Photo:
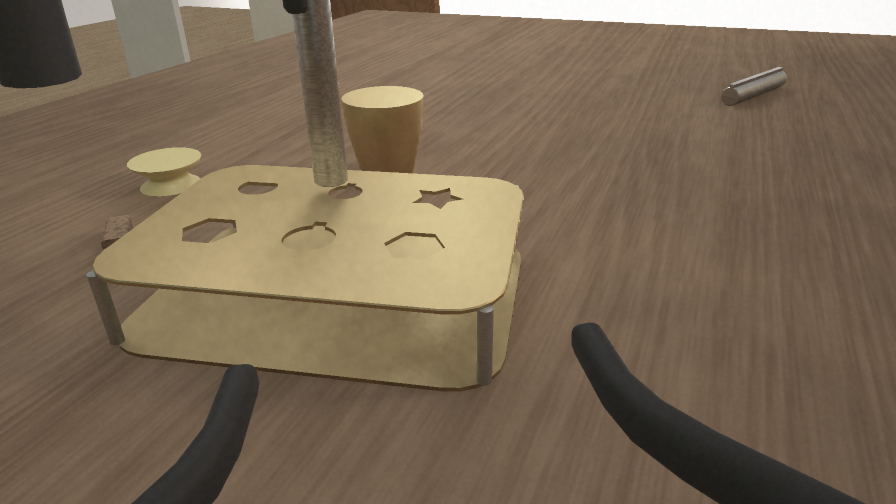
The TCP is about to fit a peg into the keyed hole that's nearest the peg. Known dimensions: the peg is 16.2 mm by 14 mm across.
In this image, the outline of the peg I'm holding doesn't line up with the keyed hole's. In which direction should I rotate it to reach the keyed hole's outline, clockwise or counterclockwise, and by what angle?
Counterclockwise, 7°.

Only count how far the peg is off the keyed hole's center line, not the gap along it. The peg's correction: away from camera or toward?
Toward the camera.

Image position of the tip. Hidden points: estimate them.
(331, 181)

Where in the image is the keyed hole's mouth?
(345, 192)

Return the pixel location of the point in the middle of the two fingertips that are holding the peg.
(308, 11)

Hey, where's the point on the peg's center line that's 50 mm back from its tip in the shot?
(317, 58)

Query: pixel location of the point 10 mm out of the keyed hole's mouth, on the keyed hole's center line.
(343, 169)

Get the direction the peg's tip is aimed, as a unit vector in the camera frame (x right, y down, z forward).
[0.02, 0.87, 0.49]

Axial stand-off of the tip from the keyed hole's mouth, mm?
4.6 mm

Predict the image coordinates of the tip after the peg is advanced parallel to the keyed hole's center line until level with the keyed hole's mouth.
(332, 191)
